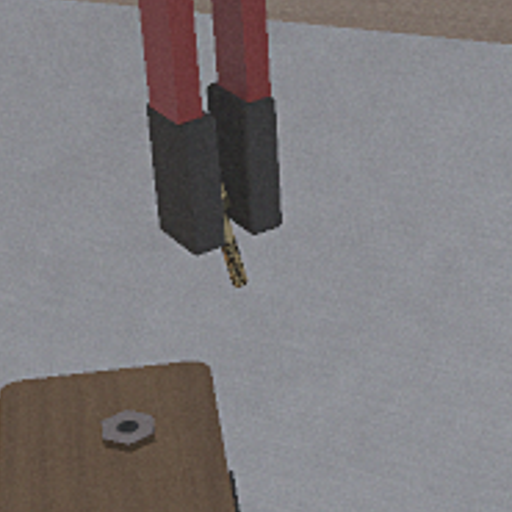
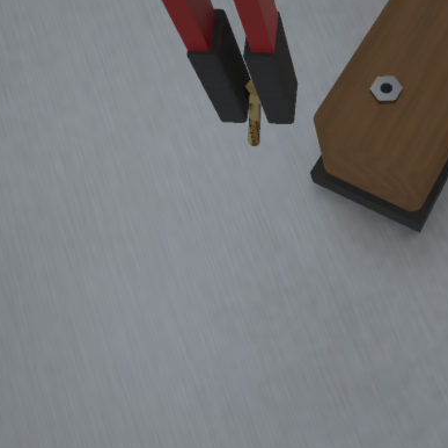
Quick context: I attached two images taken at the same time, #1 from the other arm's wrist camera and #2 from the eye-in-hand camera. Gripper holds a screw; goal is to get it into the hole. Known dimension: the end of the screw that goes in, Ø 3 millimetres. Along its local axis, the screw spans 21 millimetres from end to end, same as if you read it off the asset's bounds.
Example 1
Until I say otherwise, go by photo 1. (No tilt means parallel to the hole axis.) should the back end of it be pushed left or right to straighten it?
right

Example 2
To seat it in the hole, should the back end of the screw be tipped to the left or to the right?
right

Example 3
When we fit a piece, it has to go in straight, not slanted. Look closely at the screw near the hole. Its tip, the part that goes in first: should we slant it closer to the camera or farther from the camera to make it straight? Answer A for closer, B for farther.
A

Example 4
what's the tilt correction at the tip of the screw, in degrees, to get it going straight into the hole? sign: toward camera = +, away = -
+12°

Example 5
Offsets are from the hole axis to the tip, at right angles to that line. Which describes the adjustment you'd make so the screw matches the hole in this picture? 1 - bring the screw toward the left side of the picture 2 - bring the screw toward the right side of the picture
1

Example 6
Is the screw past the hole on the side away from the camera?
Yes
